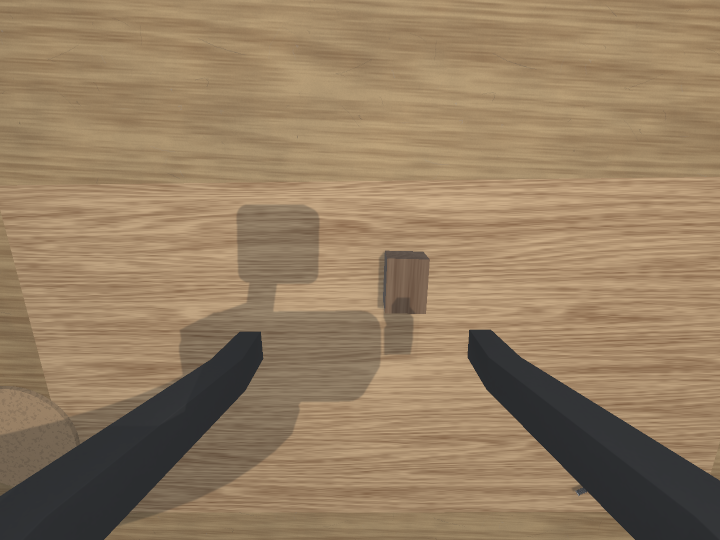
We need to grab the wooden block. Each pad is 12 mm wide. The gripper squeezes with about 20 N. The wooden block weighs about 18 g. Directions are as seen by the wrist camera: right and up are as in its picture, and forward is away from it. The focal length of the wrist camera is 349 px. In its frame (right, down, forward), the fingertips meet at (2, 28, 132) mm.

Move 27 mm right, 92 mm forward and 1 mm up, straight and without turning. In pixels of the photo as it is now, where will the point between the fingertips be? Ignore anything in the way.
(405, 313)

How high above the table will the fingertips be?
47 mm

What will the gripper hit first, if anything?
Nothing

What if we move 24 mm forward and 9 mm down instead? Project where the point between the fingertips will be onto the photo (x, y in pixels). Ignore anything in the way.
(364, 352)

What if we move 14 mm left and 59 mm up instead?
(327, 189)
